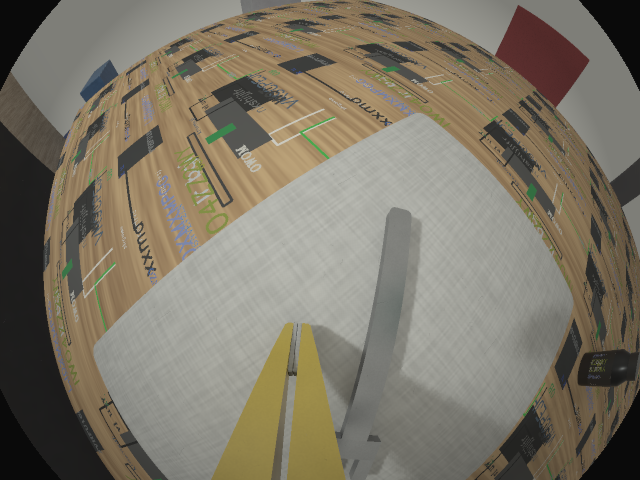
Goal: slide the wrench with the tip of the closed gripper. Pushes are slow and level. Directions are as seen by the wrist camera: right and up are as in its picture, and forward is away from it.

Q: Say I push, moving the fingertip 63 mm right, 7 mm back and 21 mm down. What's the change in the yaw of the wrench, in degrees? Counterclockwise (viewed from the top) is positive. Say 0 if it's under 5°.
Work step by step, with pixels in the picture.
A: The push goes from [298, 325] to [416, 359].
In the picture, it goes mostly right.
The center of mass is at [373, 367].
The push's line passes above the center of mass.
Pushing right, above the center of mass, turns it clockwise.
Answer: -27

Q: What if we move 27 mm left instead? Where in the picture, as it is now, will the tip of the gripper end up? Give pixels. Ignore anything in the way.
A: [247, 322]

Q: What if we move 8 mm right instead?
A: [313, 325]

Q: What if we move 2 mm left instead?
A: [295, 325]
